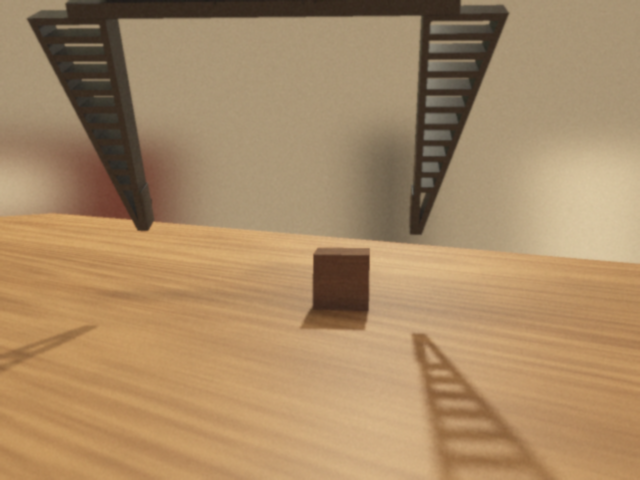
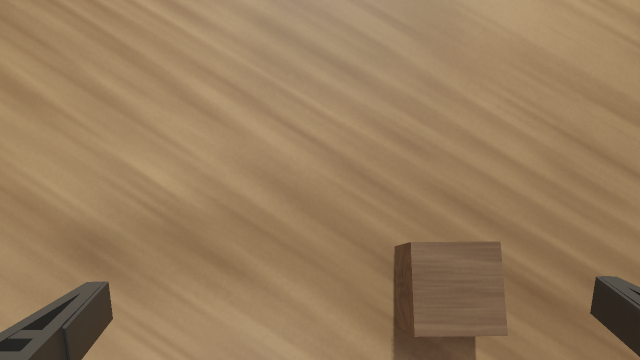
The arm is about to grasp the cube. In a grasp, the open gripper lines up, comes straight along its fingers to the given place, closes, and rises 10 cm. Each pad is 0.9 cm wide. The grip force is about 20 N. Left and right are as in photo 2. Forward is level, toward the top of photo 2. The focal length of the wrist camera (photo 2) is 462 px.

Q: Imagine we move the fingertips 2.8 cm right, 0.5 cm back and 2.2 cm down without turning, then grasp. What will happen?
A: It's held firmly, and lifts cleanly.

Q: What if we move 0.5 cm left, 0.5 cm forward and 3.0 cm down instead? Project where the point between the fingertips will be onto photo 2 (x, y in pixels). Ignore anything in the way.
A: (328, 273)
